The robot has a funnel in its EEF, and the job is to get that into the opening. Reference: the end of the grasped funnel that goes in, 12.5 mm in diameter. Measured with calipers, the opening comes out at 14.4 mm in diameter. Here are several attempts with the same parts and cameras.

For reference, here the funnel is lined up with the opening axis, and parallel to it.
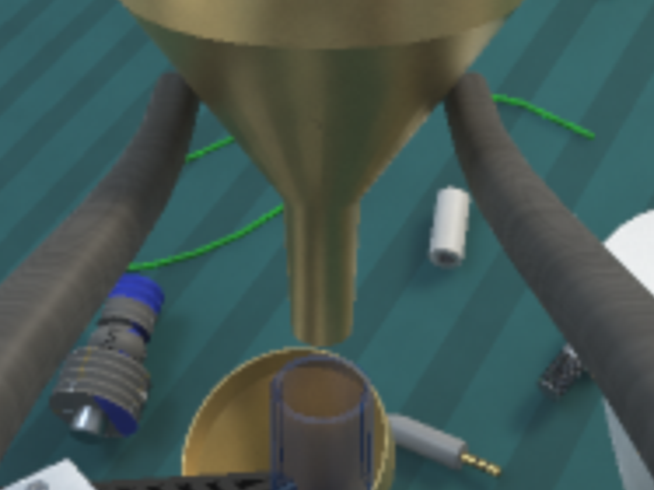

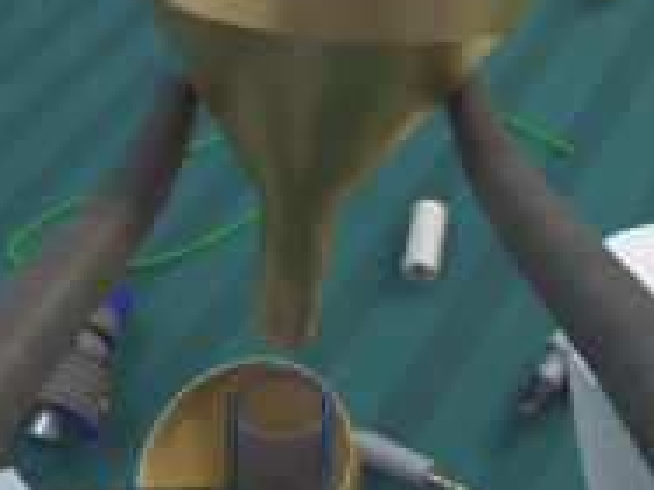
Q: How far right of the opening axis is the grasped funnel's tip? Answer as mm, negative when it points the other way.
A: 0.0
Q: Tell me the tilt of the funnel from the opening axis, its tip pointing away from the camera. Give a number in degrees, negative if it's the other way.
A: -1

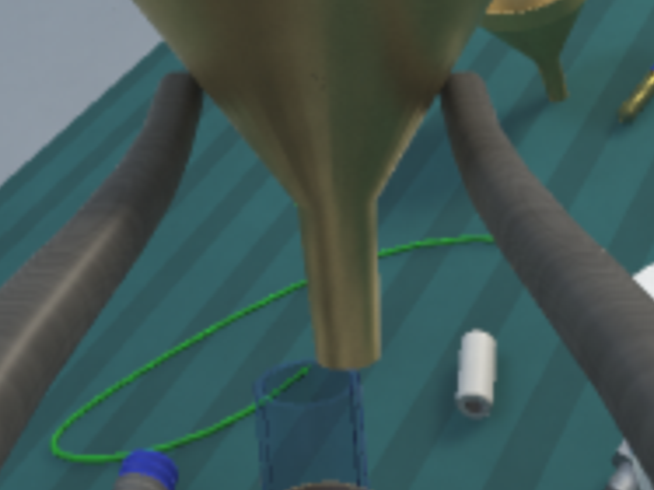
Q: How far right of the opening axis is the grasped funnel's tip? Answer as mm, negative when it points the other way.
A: +6.8
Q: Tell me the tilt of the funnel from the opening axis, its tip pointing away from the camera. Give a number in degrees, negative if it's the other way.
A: 0

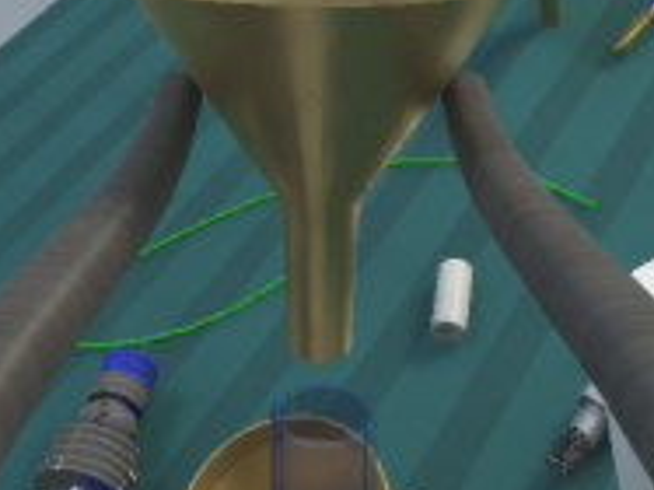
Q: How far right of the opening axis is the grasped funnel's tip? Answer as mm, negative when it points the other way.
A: -0.7
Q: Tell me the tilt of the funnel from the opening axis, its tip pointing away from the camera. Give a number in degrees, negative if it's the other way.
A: -2

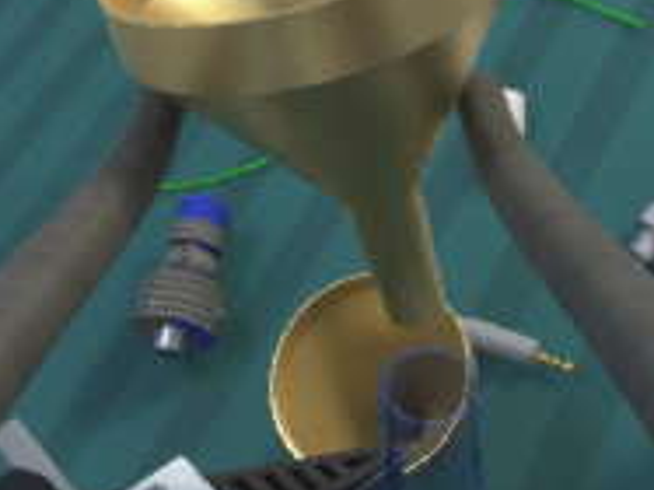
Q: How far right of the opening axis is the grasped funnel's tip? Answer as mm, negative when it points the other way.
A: -1.8
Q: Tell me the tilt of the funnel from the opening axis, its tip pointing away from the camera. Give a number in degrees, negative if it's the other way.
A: -2

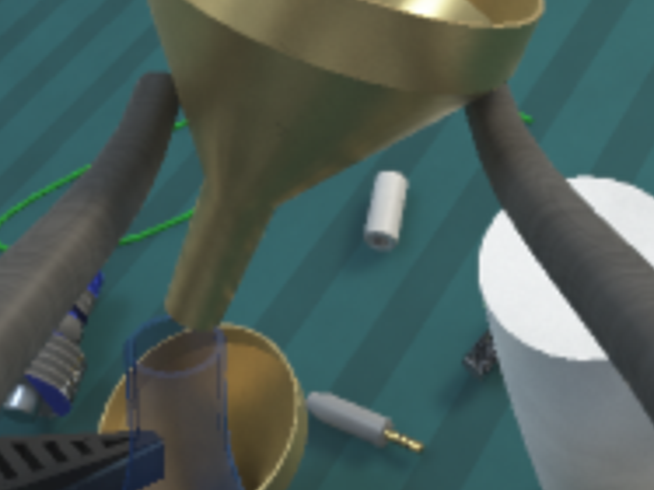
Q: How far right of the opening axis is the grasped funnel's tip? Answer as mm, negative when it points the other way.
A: +3.4
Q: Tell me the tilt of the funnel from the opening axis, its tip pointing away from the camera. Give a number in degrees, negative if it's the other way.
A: +5
